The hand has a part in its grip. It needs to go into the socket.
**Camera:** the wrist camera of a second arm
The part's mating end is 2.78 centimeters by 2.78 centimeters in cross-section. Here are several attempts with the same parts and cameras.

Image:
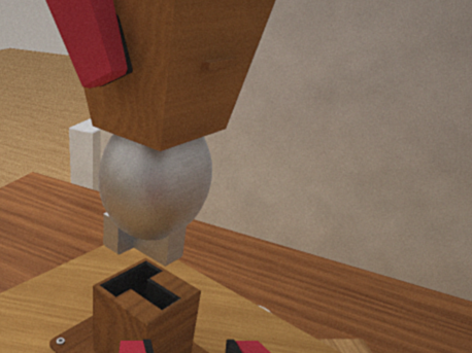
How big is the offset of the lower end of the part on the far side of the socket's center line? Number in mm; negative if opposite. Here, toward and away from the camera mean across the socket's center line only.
0
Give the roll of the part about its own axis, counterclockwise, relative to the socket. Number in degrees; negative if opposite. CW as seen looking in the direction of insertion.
0
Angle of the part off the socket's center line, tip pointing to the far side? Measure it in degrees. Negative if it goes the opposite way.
0
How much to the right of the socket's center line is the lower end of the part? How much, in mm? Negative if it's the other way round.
0
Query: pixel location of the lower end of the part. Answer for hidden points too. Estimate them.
(149, 248)

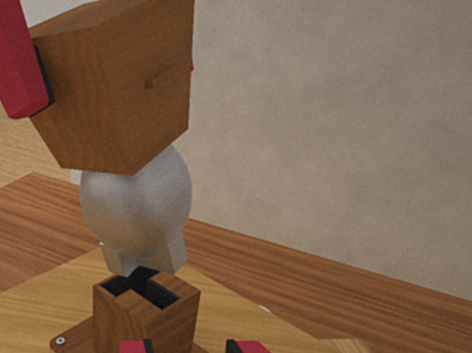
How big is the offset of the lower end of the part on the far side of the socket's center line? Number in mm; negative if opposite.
-2
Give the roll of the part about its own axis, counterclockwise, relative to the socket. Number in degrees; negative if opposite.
9
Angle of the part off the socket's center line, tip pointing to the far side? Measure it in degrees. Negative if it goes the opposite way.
4
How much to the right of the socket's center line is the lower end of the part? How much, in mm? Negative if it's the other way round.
2
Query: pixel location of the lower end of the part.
(153, 260)

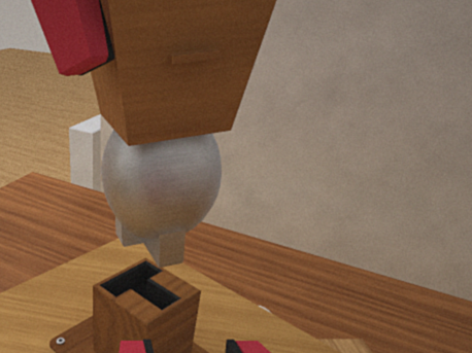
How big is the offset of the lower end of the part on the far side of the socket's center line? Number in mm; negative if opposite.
-5
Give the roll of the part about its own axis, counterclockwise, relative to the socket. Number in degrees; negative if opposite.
-26
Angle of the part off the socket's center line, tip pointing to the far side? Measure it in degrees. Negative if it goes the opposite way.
2
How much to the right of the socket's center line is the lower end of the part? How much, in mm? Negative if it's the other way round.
4
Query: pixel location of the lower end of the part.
(158, 247)

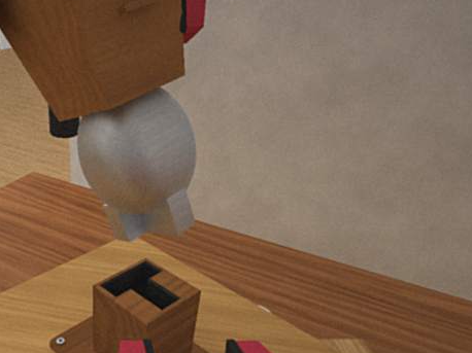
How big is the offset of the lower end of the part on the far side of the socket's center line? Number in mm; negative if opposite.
-3
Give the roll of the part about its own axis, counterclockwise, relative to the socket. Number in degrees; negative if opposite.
-1
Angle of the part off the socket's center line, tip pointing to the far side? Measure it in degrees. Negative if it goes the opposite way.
-7
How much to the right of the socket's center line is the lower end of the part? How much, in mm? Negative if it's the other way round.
4
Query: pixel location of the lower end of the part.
(162, 227)

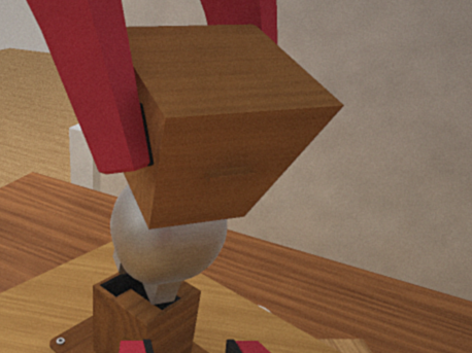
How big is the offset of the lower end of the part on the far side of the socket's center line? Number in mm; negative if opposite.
-2
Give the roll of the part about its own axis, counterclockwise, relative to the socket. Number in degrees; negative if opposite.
-25
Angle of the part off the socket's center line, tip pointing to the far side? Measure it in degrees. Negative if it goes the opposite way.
15
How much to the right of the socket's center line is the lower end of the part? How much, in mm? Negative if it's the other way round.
2
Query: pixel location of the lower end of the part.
(151, 278)

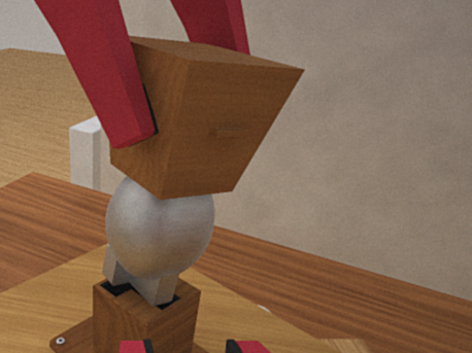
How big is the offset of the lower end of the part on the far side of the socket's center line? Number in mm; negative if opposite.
-2
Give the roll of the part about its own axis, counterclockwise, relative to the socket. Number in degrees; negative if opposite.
-11
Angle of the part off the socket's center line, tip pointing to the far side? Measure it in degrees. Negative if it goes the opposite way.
-3
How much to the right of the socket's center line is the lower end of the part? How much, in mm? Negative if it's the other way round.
-1
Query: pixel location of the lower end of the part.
(143, 286)

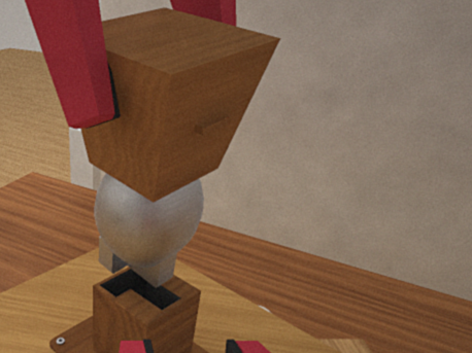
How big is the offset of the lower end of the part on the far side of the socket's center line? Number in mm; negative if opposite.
5
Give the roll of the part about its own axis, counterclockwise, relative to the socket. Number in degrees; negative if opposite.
0
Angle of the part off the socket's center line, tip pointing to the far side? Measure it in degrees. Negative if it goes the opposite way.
8
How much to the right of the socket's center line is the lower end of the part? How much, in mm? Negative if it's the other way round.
-3
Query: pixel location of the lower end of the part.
(142, 266)

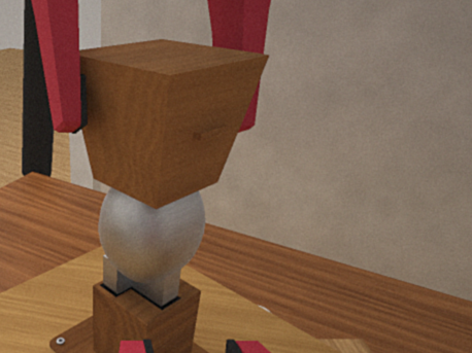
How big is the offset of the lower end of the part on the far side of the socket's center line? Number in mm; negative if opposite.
0
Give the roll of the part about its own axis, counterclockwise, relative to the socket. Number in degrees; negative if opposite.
0
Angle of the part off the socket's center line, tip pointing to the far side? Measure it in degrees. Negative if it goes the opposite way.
0
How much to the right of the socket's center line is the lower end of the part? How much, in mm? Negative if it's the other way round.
0
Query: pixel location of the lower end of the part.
(146, 287)
